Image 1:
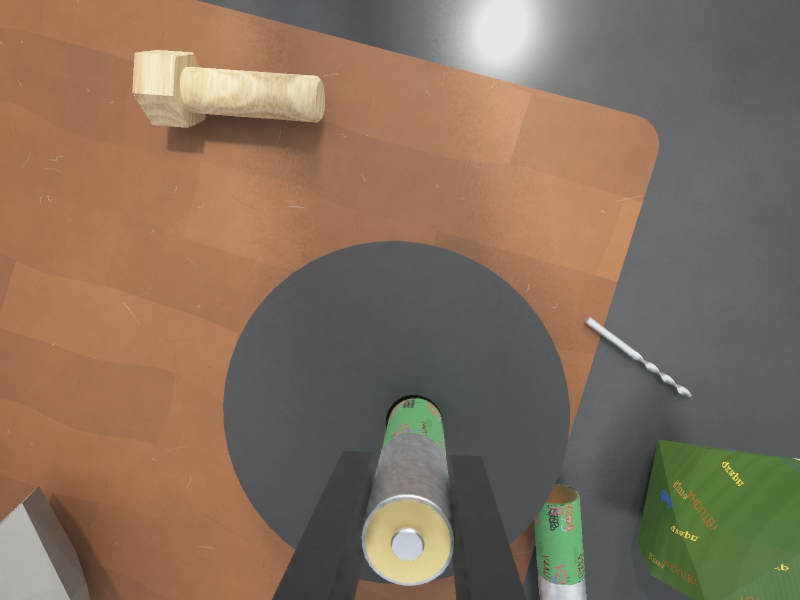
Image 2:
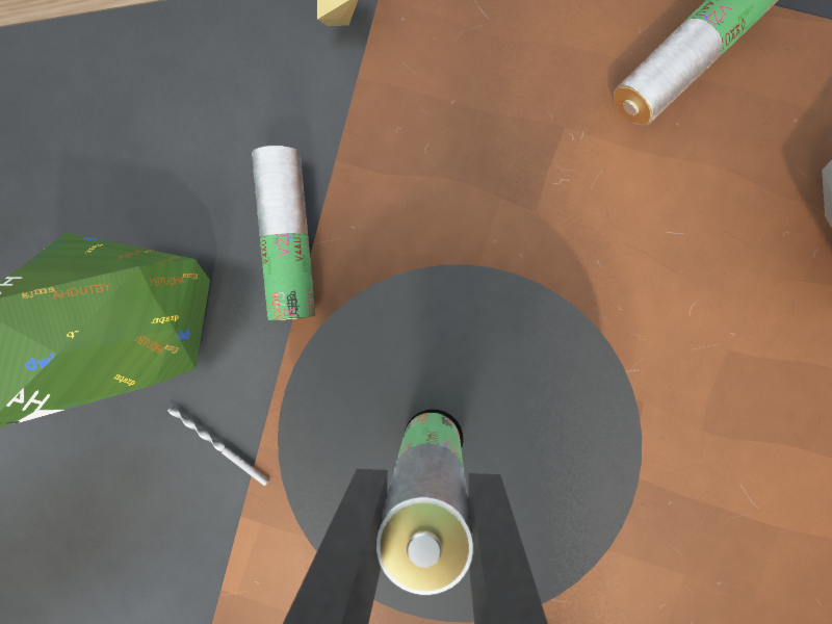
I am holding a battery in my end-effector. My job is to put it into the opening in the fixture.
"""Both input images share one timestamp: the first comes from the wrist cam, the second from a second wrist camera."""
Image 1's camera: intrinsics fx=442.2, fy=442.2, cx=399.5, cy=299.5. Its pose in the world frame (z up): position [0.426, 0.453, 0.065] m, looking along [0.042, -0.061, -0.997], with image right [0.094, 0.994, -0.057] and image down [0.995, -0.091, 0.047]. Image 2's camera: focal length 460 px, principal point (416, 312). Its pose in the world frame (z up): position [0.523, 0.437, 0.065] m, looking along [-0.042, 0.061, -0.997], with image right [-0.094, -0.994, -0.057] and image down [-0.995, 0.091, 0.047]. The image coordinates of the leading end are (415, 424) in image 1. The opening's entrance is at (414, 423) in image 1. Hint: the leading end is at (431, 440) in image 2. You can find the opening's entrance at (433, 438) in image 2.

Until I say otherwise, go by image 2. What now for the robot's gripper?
It's lined up and straight, so slide it straight in.
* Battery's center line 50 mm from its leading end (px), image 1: (410, 501)
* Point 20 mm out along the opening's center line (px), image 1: (412, 445)
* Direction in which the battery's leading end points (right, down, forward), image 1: [0.06, -0.07, 1.00]
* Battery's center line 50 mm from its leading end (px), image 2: (426, 510)
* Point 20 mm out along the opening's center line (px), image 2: (431, 461)
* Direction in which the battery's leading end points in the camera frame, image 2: [0.06, -0.03, 1.00]
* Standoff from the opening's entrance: 1.4 mm
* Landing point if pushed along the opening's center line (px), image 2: (431, 438)
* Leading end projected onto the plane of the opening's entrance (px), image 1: (415, 423)
